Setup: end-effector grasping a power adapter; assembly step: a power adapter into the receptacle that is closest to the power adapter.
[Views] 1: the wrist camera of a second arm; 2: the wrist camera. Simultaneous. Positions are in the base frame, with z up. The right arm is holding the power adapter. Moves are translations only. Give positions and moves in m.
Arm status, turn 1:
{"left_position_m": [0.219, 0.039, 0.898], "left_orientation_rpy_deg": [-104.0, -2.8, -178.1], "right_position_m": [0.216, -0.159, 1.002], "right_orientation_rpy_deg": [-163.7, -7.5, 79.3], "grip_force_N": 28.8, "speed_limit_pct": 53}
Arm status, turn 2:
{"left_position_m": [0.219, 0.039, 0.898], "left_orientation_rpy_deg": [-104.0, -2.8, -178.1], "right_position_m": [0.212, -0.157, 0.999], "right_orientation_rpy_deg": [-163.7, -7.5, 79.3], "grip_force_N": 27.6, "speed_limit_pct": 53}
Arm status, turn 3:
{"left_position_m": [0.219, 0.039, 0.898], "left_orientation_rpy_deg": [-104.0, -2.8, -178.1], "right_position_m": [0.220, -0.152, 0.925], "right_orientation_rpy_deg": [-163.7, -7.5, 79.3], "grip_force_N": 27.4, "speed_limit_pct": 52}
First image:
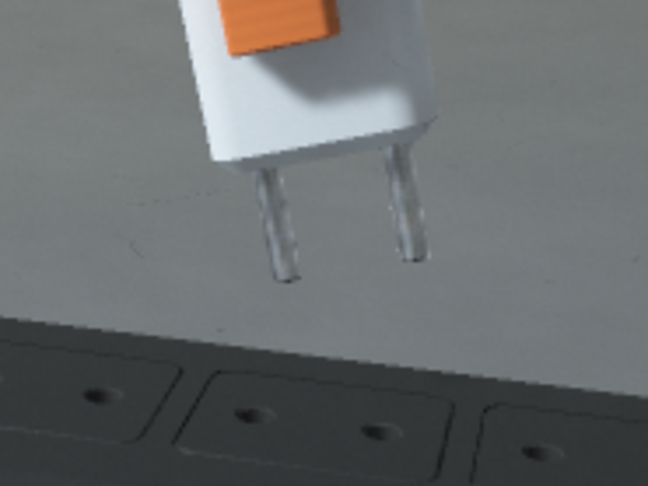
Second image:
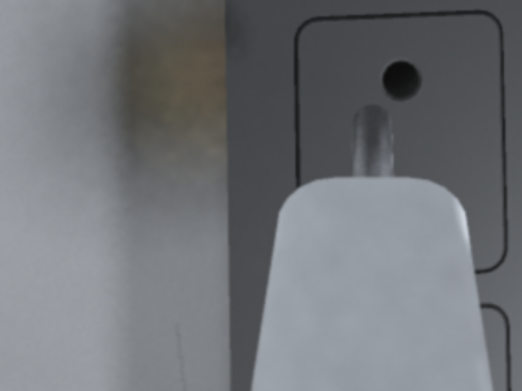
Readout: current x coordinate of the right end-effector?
0.220 m

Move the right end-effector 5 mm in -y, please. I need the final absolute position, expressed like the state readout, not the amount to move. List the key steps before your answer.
Now at [0.220, -0.152, 0.925]
Move by [0.000, -0.005, 0.000]
x: 0.220 + 0.000 = 0.220
y: -0.152 - 0.005 = -0.157
z: 0.925 + 0.000 = 0.925
Answer: [0.220, -0.157, 0.925]
